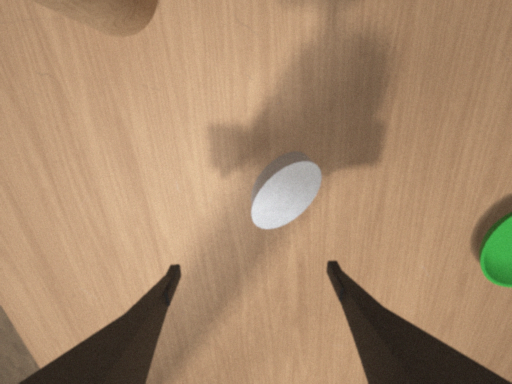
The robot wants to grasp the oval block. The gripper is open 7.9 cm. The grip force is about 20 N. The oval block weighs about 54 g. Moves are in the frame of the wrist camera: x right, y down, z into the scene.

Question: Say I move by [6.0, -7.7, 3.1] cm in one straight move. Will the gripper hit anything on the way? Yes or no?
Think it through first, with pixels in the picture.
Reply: Path of the gripper's tip: [254, 267] to [343, 139]
Height above the table: 8.7 cm to 3.1 cm
Nothing is in the way.
Answer: No

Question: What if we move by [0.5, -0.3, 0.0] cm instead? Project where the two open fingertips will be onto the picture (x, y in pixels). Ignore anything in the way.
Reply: [190, 263] and [335, 260]

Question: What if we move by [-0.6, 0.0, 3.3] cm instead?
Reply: [187, 253] and [302, 250]
